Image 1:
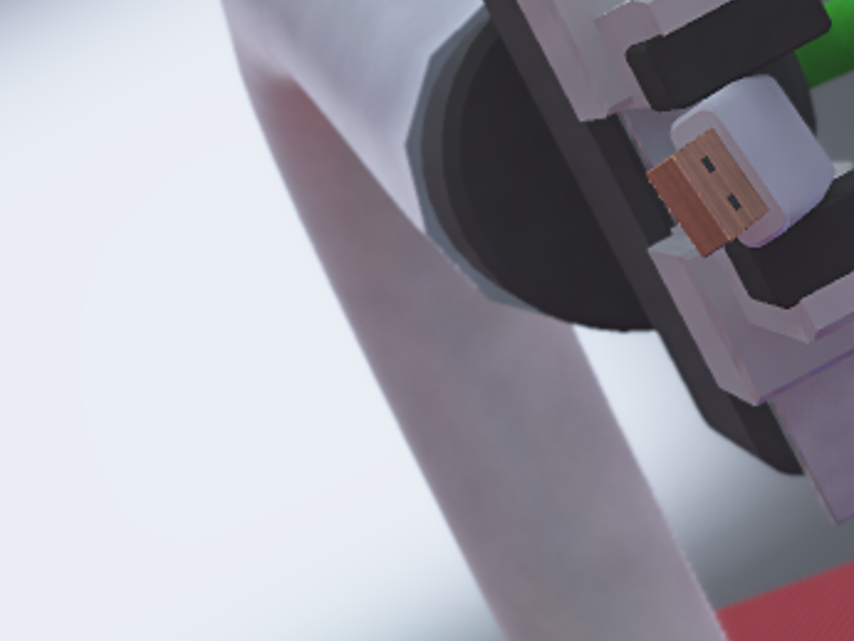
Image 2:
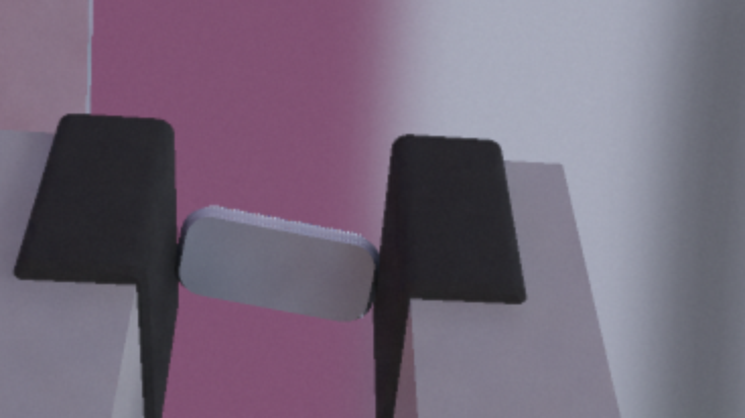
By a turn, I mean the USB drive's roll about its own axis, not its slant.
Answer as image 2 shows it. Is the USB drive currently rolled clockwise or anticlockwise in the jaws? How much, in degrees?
clockwise, 8°
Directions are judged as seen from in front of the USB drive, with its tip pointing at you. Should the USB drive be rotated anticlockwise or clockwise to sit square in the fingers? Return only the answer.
clockwise
